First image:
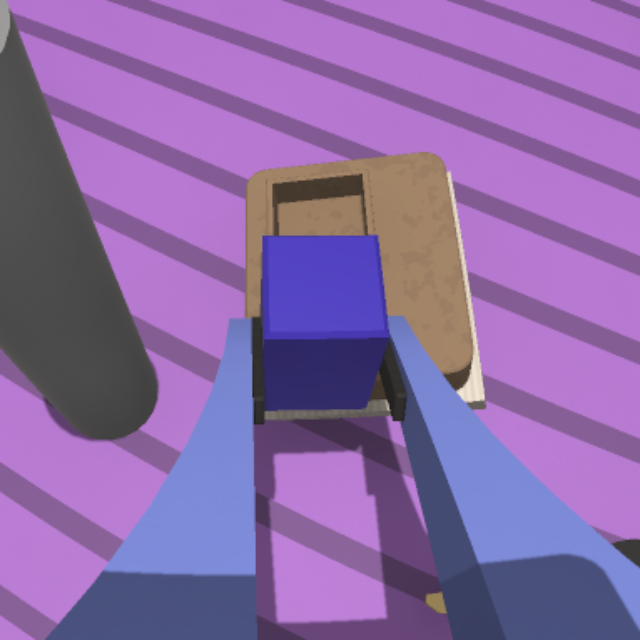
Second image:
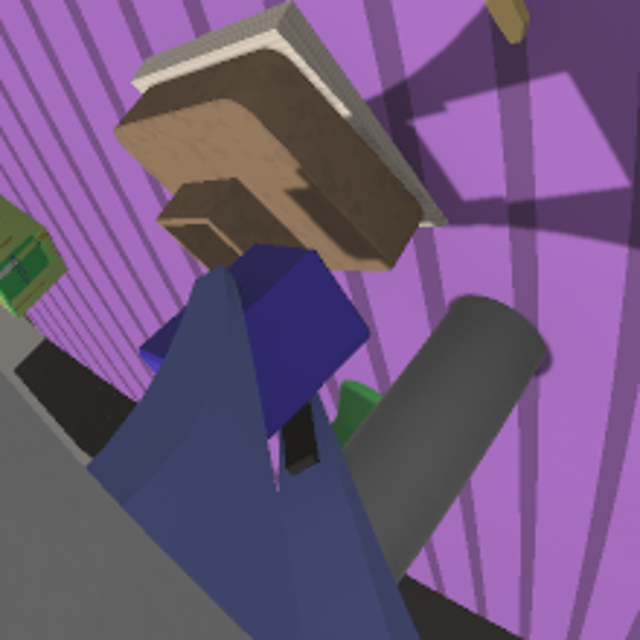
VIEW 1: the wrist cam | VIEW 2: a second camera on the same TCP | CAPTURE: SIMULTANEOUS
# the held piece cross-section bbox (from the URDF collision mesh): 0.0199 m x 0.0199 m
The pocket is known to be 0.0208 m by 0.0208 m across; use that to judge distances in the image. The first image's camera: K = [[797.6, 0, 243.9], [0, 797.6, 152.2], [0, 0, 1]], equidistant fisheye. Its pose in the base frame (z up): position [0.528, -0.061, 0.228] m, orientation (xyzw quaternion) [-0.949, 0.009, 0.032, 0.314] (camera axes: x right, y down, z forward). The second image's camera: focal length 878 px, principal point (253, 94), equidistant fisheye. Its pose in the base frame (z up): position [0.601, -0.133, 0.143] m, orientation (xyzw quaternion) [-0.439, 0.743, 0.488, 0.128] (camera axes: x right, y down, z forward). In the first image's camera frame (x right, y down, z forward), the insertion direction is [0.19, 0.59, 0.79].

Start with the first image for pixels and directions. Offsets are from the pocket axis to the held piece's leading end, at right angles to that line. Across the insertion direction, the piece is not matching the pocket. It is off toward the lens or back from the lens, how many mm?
Toward the lens, 35.1 mm.
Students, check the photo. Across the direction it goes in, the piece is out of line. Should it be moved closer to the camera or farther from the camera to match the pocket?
Farther
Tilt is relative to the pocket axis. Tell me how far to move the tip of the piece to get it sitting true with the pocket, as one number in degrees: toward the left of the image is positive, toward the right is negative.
-12°
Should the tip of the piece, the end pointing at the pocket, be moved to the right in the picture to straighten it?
Yes
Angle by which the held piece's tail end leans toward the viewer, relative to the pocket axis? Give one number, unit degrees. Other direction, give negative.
-2
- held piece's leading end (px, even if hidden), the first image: (311, 365)
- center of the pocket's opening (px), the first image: (319, 217)
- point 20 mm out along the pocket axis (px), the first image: (308, 165)
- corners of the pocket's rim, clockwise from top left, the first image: (272, 183), (362, 173), (369, 253), (273, 262)
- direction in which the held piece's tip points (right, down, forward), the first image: [0.00, 0.66, 0.75]
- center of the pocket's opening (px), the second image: (216, 255)
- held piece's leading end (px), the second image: (314, 285)
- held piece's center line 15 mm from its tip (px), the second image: (256, 340)
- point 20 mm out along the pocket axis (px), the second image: (162, 329)
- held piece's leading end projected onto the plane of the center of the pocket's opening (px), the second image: (325, 268)
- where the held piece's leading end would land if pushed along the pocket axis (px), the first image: (313, 371)
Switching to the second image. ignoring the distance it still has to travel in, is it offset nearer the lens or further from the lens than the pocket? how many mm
nearer the lens, 30.9 mm
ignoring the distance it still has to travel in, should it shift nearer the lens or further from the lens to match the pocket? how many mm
further from the lens, 30.9 mm
